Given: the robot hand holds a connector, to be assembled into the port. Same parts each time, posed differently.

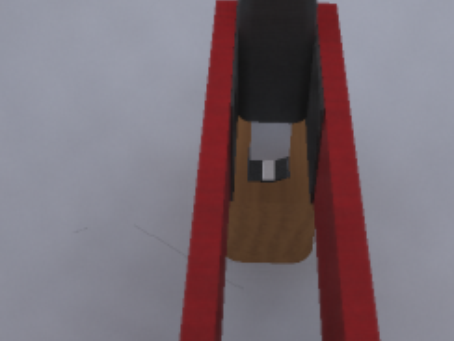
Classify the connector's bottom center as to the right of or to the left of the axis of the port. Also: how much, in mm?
0.0 mm
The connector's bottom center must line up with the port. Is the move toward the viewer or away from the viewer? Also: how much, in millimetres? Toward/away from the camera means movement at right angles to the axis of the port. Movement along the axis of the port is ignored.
0.0 mm
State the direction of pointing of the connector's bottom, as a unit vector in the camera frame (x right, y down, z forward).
[-0.03, 0.79, 0.62]

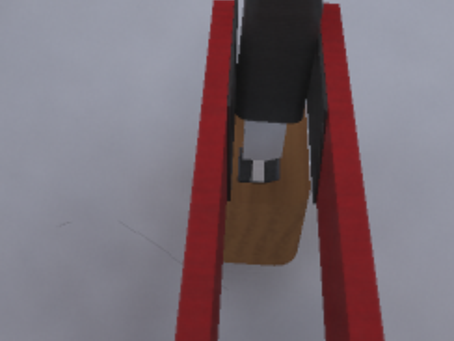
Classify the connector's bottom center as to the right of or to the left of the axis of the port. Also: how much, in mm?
0.0 mm
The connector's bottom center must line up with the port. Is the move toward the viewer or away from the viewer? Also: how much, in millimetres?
0.0 mm
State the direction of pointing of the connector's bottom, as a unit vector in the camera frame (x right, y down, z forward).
[-0.09, 0.79, 0.61]

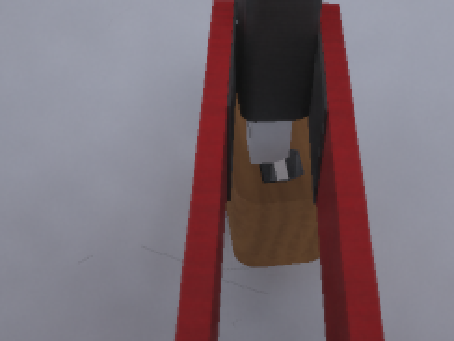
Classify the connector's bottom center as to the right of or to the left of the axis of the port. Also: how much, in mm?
2.7 mm left
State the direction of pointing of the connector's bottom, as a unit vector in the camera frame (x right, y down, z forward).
[-0.05, 0.82, 0.56]

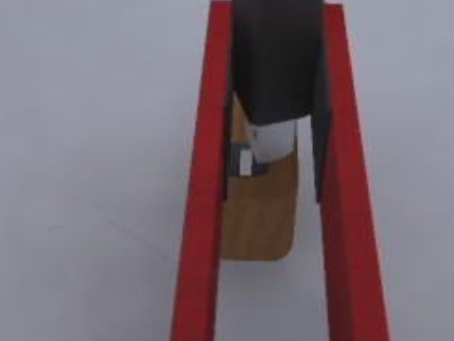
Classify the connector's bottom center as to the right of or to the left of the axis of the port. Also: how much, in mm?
4.4 mm right
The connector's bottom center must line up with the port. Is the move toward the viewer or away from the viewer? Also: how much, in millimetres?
2.0 mm toward
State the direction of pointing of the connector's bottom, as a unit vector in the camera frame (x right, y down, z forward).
[-0.03, 0.79, 0.62]

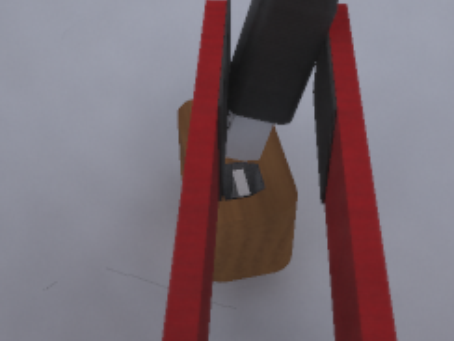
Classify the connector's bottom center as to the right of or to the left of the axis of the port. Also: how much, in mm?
0.2 mm left
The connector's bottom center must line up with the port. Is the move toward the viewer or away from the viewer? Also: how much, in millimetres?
1.6 mm toward
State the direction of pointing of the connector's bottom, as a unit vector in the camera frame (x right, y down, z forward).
[-0.28, 0.80, 0.54]

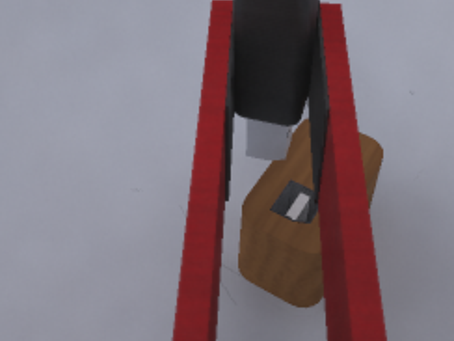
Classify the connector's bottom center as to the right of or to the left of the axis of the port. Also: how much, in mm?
7.0 mm left
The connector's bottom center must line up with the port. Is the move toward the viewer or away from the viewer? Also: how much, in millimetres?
3.5 mm toward
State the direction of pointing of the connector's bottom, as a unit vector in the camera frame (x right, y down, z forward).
[-0.03, 0.79, 0.62]

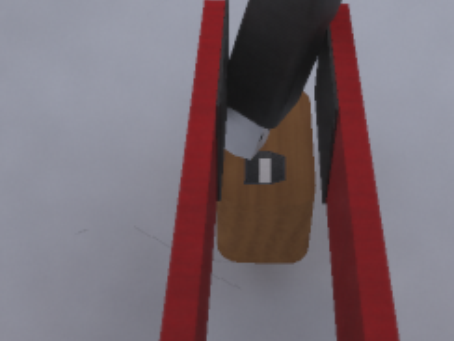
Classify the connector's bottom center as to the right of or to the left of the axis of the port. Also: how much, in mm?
4.8 mm left
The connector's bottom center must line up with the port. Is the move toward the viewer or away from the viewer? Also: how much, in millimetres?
1.7 mm away
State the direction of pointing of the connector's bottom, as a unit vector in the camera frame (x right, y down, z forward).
[-0.27, 0.75, 0.61]
